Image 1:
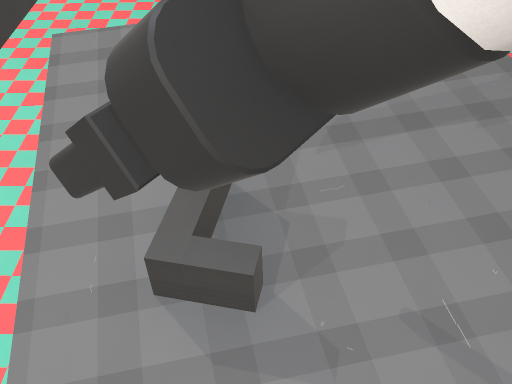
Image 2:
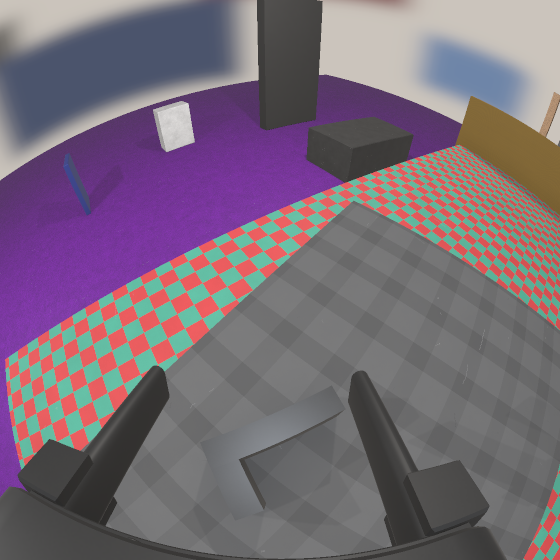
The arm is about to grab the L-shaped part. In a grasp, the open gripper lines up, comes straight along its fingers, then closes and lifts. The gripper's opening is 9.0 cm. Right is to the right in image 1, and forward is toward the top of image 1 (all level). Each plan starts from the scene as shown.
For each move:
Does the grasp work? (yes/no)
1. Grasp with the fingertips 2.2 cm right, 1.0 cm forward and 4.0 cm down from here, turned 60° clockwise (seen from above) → no
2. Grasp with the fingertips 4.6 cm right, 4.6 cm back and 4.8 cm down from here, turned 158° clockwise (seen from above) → yes
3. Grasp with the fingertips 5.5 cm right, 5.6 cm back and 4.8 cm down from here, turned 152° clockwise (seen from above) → yes
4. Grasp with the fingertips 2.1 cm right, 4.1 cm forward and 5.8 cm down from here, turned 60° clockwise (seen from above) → yes
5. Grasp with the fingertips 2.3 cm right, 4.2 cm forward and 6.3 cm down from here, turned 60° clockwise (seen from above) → yes
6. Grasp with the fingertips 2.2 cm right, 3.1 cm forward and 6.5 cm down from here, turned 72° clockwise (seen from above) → yes
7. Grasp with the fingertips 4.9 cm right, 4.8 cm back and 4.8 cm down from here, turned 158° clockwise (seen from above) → yes
